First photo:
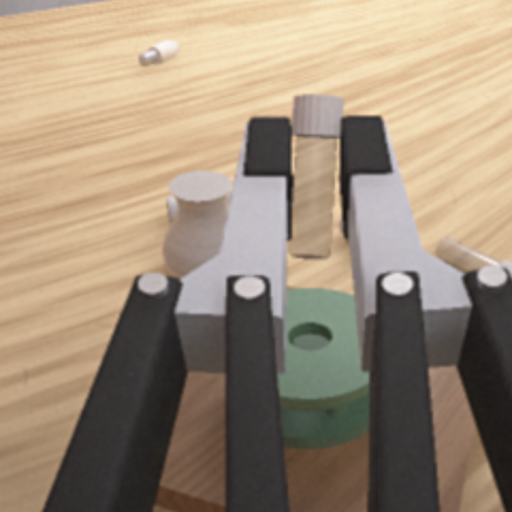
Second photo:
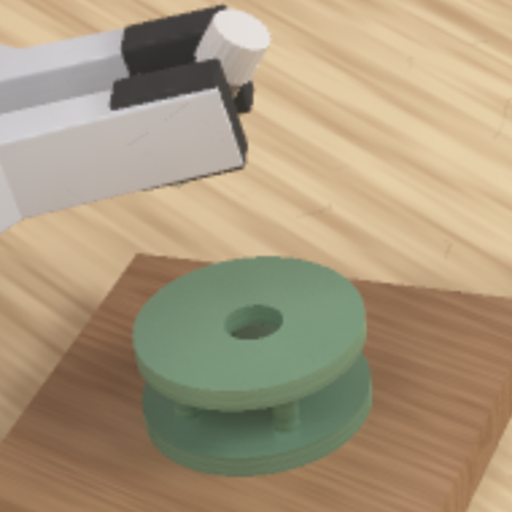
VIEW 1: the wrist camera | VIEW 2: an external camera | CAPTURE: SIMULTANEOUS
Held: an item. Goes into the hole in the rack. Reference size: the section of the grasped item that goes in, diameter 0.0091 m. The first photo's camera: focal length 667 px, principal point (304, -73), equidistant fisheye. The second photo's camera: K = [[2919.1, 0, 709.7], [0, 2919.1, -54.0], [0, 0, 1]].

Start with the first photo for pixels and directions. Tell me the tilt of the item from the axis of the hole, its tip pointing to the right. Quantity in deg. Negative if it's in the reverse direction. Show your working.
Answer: Tip at (309, 257)
30 mm back along its center line: (317, 123)
If it were straight, that would be at (308, 135)
The difference has a component of 9.6 px to the right
At about 4.77 px/mm, that's 9.6 / 4.77 = 2.0 mm
Its top leans asin(2.0 / 30) = 4° that way, so its tip points to the left
Answer: -4
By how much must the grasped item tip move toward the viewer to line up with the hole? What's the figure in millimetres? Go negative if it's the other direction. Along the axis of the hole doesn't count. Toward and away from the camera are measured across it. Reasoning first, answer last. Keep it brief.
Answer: The first photo: tip at (309, 257), hole at (310, 336)
The second photo: tip at (167, 172), hole at (253, 322)
Let g be the gap along the axis, d the offset away from the first photo's camera, and s the offset to the right in the first photo
s ≈ 0.0 mm
In the first photo it looks 17.7 mm out along the axis: 0.74 g + 0.67 d = 17.7
In the second photo it looks -12.6 mm across the axis (right is positive): 0.99 d - 0.14 s = -12.6
Solving: g = 35.4 mm, d = -12.7 mm
Answer: -12.7
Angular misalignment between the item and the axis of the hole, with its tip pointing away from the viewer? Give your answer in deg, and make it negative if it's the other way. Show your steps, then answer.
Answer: If it were straight, the item would be seen about 55° from end-on
It's seen about 84° from end-on
Its top leans 84 - 55 = 29° away from the viewer, so its tip points toward the viewer
Answer: -29
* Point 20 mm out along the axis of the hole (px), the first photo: (309, 277)
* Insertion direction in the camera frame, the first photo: [0.01, 0.99, 0.12]
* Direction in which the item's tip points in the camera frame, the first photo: [-0.06, 0.93, -0.37]
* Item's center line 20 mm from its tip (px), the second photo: (208, 93)
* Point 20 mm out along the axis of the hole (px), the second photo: (243, 236)
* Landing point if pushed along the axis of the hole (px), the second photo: (187, 326)
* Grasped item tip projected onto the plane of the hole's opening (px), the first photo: (310, 368)
